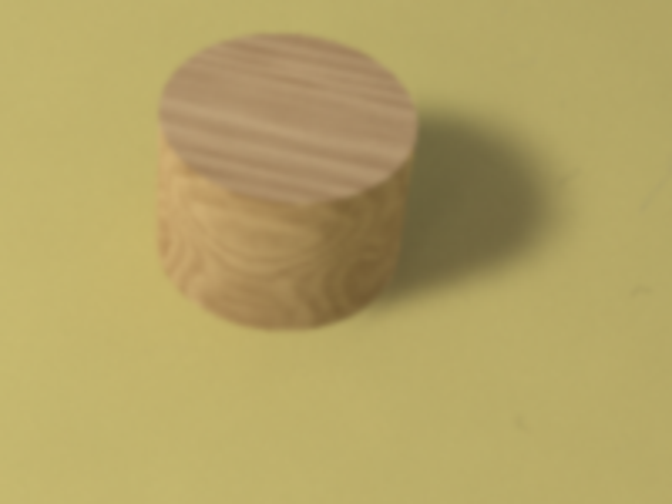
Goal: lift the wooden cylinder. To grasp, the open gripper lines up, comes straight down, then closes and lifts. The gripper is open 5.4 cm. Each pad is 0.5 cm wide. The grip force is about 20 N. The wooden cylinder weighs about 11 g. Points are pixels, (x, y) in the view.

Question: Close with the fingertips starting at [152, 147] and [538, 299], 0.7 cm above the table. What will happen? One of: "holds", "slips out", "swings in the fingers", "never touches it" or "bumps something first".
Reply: holds
